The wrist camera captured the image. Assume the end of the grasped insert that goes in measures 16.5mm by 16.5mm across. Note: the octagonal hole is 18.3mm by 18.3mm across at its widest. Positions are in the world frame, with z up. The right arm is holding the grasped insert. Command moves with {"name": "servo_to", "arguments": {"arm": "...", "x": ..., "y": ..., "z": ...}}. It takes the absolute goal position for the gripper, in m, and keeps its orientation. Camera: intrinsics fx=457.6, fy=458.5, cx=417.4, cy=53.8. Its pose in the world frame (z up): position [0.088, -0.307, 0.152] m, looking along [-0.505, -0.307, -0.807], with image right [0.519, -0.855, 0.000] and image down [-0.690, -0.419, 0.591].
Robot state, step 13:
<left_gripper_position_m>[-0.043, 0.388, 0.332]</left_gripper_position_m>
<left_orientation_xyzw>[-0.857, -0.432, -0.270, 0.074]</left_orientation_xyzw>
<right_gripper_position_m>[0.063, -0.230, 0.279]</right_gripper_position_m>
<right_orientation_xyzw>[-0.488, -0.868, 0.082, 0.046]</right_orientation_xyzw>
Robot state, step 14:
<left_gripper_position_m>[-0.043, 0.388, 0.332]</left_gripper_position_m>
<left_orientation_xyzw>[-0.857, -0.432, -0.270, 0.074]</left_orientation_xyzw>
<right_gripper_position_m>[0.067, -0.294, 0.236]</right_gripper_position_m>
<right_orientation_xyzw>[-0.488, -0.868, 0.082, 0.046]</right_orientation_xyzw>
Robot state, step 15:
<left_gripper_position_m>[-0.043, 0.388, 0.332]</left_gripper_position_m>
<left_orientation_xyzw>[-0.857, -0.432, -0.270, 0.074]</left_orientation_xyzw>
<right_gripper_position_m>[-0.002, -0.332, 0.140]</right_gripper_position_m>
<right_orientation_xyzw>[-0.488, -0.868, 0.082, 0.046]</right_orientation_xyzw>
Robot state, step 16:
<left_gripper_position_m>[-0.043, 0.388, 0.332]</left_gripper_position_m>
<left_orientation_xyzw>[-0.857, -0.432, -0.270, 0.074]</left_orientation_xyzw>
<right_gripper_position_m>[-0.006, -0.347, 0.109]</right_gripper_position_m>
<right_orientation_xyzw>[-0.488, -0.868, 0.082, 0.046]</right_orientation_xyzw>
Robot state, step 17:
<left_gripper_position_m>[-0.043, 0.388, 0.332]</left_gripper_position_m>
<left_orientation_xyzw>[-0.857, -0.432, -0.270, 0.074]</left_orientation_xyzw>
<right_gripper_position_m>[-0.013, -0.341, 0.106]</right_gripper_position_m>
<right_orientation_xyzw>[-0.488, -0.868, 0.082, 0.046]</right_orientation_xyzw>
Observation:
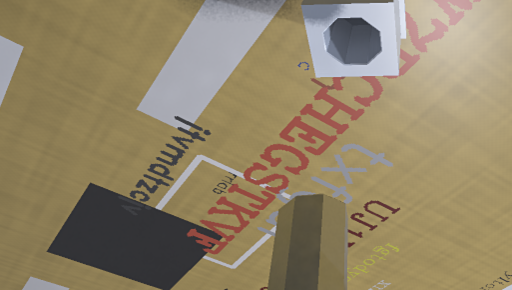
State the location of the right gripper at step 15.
[-0.002, -0.332, 0.140]

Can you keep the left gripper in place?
{"name": "servo_to", "arguments": {"arm": "left", "x": -0.043, "y": 0.388, "z": 0.332}}
